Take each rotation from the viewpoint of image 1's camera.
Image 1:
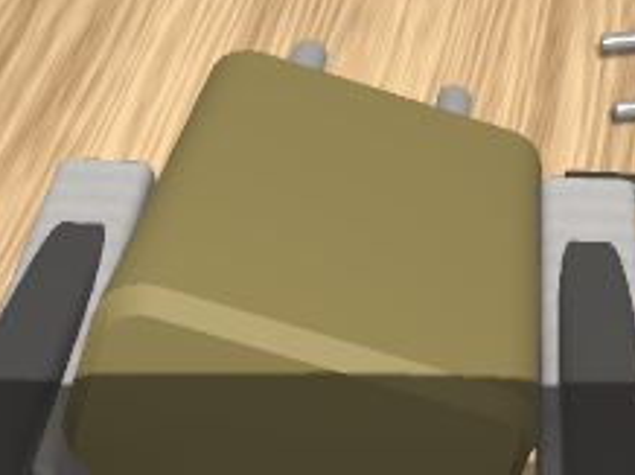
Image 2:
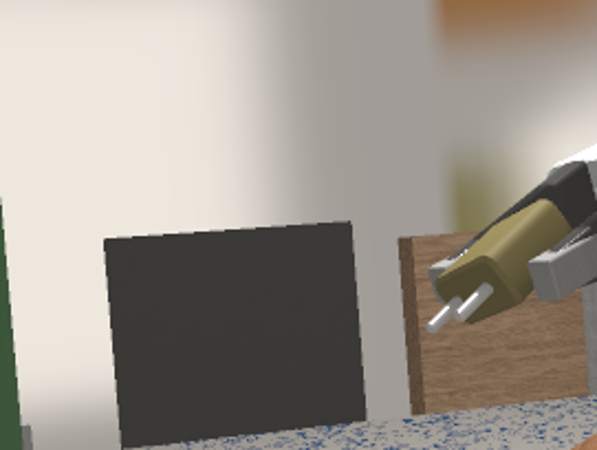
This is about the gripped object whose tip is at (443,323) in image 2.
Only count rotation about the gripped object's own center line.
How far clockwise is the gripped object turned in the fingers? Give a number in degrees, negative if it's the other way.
17
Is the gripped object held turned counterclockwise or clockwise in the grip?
Clockwise
